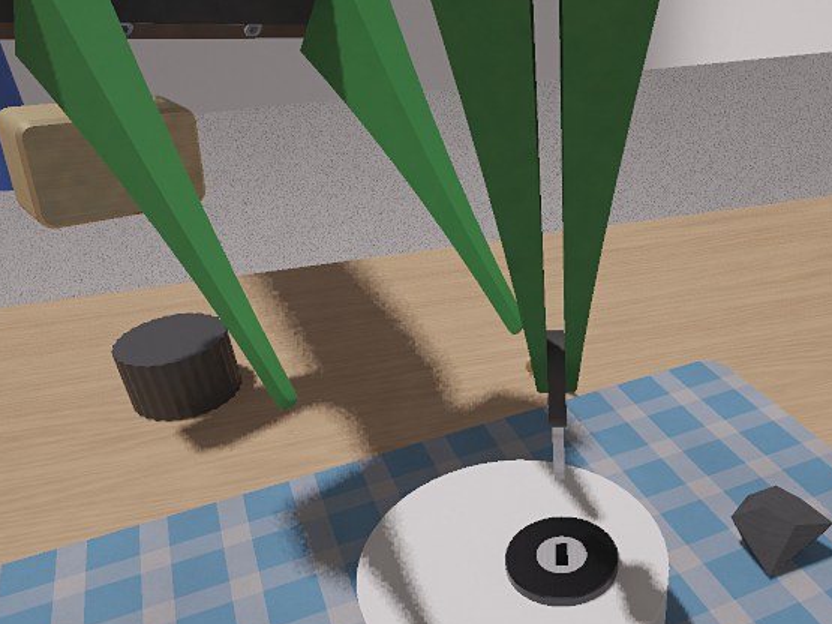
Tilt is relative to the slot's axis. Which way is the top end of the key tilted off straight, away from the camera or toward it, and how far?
Toward the camera, 21 degrees
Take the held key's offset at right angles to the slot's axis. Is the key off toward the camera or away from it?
away
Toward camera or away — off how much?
4.5 mm away from the camera.
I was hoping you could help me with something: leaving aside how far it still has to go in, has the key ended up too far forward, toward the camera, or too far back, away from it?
back
